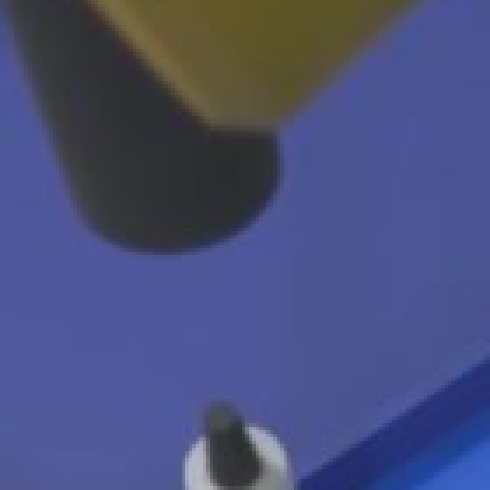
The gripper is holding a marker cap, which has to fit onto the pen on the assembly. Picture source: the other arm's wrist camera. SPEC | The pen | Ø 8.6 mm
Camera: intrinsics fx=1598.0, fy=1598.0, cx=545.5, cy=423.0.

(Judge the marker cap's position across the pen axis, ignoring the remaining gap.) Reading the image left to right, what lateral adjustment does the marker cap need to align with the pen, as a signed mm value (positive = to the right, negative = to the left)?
-1.5 mm
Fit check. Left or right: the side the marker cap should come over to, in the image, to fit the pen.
Left
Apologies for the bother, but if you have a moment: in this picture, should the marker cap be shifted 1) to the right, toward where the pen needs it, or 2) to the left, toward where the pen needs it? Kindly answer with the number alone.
2
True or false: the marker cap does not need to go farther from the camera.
True
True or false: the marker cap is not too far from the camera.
False
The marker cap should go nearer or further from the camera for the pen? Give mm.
Nearer, 0.9 mm.
